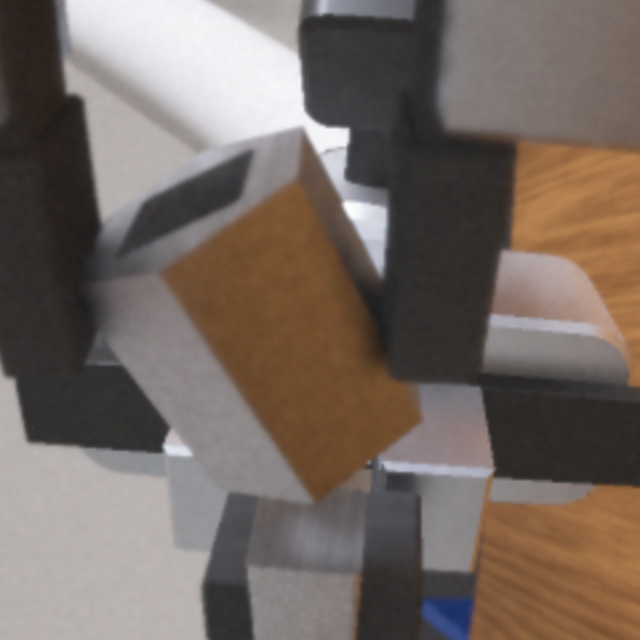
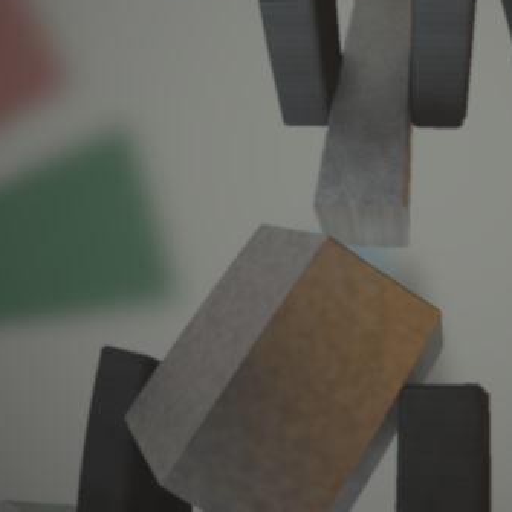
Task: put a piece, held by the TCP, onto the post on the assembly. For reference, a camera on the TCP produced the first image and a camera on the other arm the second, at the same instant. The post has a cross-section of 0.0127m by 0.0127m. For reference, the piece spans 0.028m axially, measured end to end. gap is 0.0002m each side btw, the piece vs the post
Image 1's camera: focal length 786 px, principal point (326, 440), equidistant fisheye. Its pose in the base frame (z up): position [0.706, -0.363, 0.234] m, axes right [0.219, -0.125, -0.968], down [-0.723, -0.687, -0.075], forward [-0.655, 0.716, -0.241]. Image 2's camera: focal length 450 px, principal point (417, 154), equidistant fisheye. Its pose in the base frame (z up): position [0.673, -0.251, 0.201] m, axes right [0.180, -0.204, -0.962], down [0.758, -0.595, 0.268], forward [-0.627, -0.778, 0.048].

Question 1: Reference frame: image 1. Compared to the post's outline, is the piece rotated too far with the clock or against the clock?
against

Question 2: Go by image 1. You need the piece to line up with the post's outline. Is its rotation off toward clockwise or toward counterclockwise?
It's off toward counterclockwise.
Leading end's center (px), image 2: (355, 288)
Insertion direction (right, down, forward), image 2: [0.02, -0.80, 0.60]
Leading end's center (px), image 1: (319, 416)

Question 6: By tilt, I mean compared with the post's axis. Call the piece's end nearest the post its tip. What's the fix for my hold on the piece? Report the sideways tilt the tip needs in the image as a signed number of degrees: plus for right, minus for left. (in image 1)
-26.1°

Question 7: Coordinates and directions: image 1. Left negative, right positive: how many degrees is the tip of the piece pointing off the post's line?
26.1°
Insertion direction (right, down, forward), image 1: [-0.02, 0.72, 0.69]
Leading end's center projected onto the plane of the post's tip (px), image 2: (362, 206)

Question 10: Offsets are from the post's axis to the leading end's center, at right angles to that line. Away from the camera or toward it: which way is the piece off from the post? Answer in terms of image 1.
away

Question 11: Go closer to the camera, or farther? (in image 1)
Closer.
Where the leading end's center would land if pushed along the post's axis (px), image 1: (318, 487)
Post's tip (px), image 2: (363, 227)
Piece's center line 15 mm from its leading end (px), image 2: (288, 394)
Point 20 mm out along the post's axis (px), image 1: (309, 392)

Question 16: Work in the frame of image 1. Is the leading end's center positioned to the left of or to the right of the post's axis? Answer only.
Right
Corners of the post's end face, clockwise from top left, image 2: (311, 203), (407, 206), (408, 247), (327, 245)
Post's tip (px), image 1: (308, 526)
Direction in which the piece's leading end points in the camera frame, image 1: [0.42, 0.68, 0.60]
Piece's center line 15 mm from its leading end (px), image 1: (254, 311)

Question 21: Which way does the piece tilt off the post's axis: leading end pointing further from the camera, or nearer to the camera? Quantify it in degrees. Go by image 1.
Nearer, 2.4°
